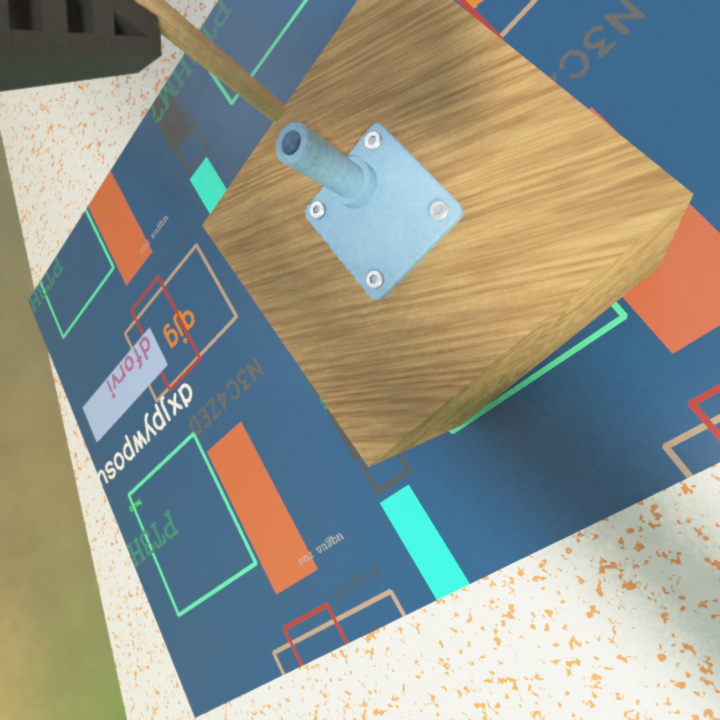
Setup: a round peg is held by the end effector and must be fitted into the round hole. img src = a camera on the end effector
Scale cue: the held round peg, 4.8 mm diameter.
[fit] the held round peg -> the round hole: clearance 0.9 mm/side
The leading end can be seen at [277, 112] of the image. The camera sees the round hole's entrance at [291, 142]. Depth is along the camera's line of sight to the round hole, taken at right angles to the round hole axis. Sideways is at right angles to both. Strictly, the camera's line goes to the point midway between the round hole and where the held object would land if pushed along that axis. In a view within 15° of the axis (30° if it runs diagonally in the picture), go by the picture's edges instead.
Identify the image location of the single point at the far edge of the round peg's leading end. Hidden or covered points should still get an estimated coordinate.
[271, 108]
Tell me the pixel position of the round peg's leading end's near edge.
[283, 116]
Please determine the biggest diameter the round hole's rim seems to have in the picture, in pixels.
26
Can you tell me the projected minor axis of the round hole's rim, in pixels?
18
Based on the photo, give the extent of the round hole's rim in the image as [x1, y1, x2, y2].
[281, 130, 300, 155]
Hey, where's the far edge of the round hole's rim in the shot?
[283, 137]
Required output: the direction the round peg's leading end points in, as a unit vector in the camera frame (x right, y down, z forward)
[0.43, 0.00, 0.90]
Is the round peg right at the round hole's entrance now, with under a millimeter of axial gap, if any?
no
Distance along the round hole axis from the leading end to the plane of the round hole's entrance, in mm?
9.3 mm
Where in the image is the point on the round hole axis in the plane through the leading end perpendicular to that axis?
[267, 127]
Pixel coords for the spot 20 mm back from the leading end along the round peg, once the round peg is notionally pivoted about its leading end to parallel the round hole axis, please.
[215, 67]
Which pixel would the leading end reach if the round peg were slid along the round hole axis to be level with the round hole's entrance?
[300, 128]
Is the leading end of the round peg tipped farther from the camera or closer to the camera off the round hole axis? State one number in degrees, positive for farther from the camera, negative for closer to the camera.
3
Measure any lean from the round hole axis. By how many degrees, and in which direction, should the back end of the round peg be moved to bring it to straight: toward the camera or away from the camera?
3°, away from the camera
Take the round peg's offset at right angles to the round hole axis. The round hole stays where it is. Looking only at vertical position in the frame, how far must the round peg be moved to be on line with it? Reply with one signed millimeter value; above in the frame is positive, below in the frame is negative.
-4.3 mm
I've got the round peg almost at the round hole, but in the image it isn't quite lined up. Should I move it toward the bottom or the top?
bottom
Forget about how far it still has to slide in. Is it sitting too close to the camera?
Yes
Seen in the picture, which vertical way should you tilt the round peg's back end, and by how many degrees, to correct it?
Down, 3°
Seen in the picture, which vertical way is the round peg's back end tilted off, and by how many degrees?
Up, 3°
